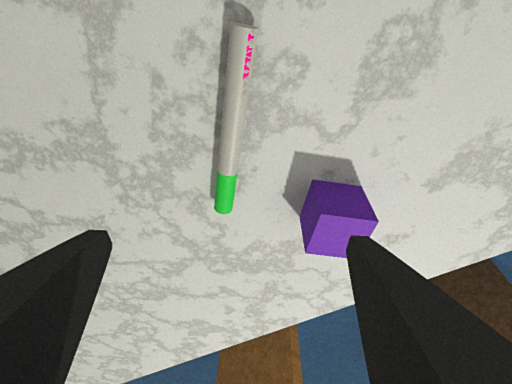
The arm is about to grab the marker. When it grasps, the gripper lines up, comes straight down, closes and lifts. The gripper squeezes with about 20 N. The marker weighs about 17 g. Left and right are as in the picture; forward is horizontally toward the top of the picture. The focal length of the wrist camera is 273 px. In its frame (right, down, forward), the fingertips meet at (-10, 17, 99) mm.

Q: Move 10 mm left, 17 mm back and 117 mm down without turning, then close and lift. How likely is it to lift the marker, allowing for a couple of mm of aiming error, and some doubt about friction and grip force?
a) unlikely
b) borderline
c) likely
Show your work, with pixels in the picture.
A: Open fingertips: (174, 135) and (290, 138)
Their height above the table: 5 mm
Way in: clear.
The fingers overlap it by 11 mm from their tips.
Width at the pads: 16 mm
Once gripped, the pads press on it about 5° from head-on.
Weight: about 17 g
Center of mass: (231, 136), 2 mm horizontally from the middle of where it's gripped
The pads can hold that.
Answer: c
